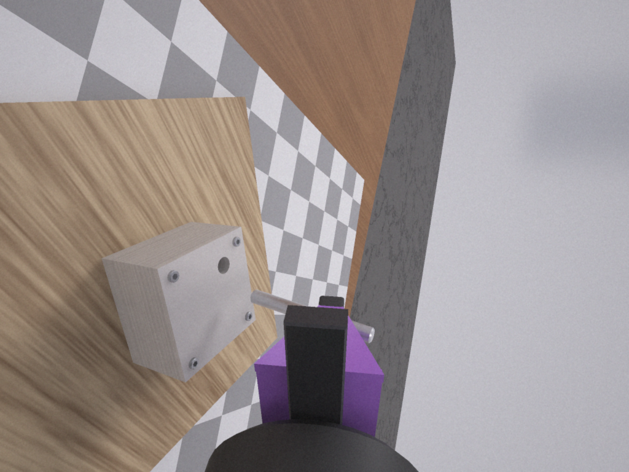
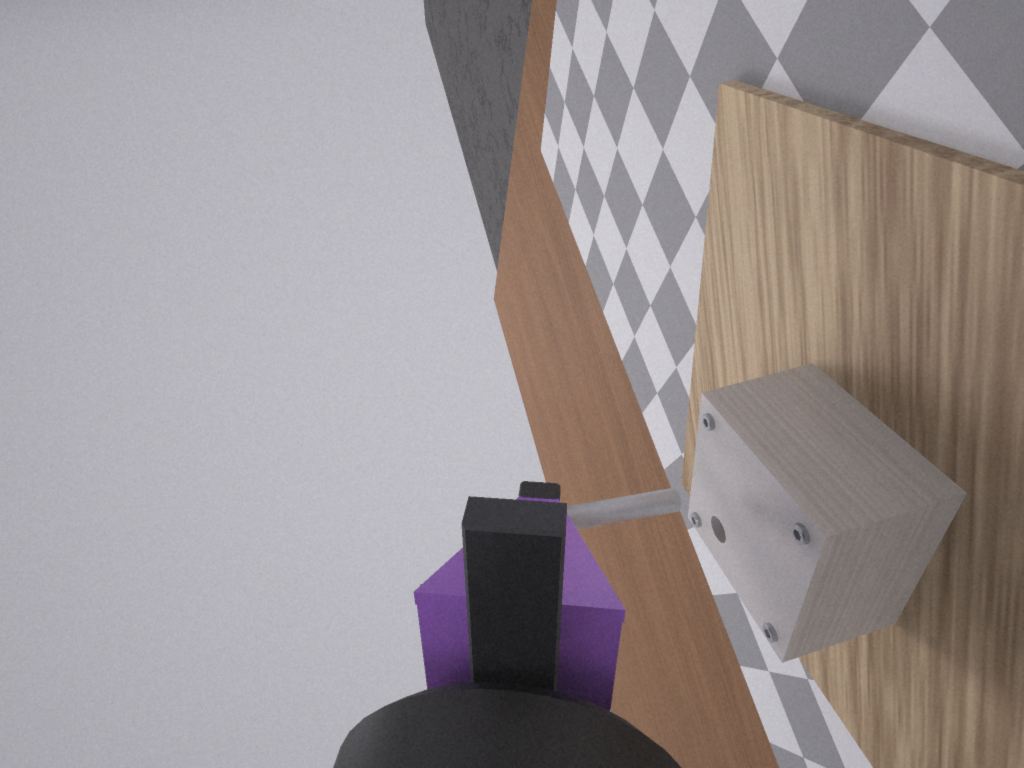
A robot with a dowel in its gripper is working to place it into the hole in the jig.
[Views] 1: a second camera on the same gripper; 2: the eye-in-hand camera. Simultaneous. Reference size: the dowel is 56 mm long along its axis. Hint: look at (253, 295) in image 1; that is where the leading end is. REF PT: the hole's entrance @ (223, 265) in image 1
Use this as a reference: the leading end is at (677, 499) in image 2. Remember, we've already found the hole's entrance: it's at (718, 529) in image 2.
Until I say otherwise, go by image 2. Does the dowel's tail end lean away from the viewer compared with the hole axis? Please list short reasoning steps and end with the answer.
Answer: If it were straight, the dowel would be seen about 70° from end-on
It's seen about 64° from end-on
Its tail end leans 70 - 64 = 6° toward the viewer, so its leading end points away from the viewer
Final answer: No
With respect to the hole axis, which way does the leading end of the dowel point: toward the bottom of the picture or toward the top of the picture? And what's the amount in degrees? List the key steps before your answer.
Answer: Leading end at (677, 499)
20 mm back along its center line: (607, 511)
If it were straight, that would be at (607, 519)
The difference has a component of 7.5 px toward the top of the picture
At about 3.95 px/mm, that's 7.5 / 3.95 = 1.9 mm
Its tail end leans asin(1.9 / 20) = 5° that way, so its leading end points toward the bottom of the picture
Final answer: Down, 5 degrees
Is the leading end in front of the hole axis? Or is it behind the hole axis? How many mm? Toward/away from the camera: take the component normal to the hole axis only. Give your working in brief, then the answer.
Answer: Image 2: leading end at (677, 499), hole at (718, 529)
Image 1: leading end at (253, 295), hole at (223, 265)
Let g be the gap along the axis, d the offset away from image 2's camera, and s the offset downward in image 2
s ≈ -10.6 mm
In image 2 it looks 7.0 mm out along the axis: 0.93 g + 0.38 d + 0.01 s = 7.0
In image 1 it looks 11.4 mm across the axis (down is positive): -1.0 d - 0.08 s = 11.4
Solving: g = 12.0 mm, d = -10.6 mm
Final answer: In front, 10.6 mm
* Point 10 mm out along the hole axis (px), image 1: (241, 268)
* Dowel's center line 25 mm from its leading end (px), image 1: (302, 312)
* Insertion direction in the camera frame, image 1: [-0.89, -0.09, 0.45]
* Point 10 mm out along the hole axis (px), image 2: (685, 539)
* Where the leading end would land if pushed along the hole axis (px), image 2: (718, 487)
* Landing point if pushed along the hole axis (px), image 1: (232, 291)
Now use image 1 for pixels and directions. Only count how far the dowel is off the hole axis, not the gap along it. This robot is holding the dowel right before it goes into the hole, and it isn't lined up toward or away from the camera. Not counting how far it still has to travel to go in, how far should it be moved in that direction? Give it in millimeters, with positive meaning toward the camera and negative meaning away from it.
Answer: +10.2 mm
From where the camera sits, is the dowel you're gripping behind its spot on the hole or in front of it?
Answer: Behind
